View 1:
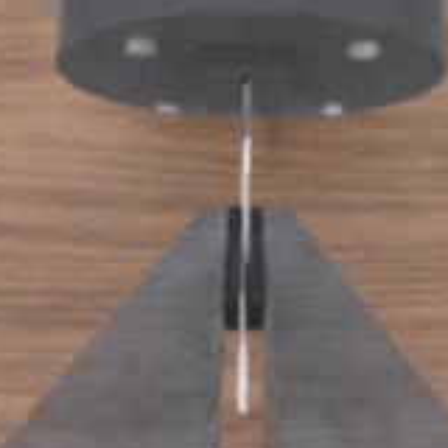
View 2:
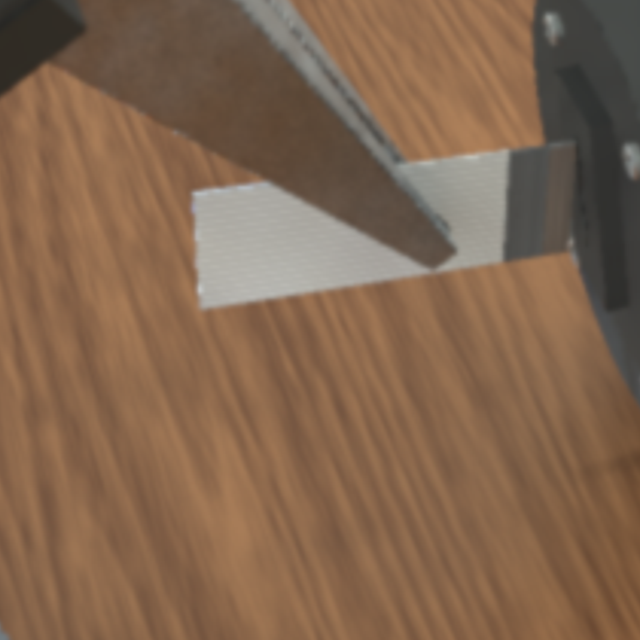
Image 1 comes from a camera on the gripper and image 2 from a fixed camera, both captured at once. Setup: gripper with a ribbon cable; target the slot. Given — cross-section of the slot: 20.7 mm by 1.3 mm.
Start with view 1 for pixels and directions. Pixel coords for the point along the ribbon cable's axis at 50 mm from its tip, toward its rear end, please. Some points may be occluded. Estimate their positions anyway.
(242, 392)

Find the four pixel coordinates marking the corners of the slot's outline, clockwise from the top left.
(242, 77), (250, 77), (249, 106), (242, 105)

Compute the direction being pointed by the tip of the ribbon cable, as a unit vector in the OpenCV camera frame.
[0.01, -0.97, 0.25]

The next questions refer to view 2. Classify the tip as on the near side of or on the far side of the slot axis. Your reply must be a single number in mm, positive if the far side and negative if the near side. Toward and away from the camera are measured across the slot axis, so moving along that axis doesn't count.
0.0

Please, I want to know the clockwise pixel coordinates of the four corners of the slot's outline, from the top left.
(574, 135), (577, 139), (588, 250), (585, 245)

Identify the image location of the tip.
(571, 197)

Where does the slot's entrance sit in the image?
(581, 193)

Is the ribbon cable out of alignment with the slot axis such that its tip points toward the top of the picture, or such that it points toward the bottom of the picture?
Down

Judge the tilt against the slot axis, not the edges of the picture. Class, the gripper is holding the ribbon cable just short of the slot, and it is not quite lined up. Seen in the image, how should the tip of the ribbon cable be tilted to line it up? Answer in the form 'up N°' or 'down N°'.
up 6°

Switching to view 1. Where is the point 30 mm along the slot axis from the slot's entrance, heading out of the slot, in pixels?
(243, 264)

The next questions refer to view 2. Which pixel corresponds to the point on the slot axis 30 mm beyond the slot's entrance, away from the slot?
(379, 246)

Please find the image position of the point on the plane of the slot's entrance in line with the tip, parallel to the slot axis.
(581, 194)

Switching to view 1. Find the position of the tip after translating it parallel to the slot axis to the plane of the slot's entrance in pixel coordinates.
(246, 93)

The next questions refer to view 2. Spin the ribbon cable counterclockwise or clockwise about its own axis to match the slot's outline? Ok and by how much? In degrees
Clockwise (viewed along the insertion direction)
Counterclockwise, 2 deg

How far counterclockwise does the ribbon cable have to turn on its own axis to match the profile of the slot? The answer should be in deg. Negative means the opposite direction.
2

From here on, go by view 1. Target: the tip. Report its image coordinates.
(246, 101)

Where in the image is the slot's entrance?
(246, 93)

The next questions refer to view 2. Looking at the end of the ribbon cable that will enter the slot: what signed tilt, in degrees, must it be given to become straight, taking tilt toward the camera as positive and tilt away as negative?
5°

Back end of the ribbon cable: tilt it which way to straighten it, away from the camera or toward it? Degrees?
Away from the camera, 5°
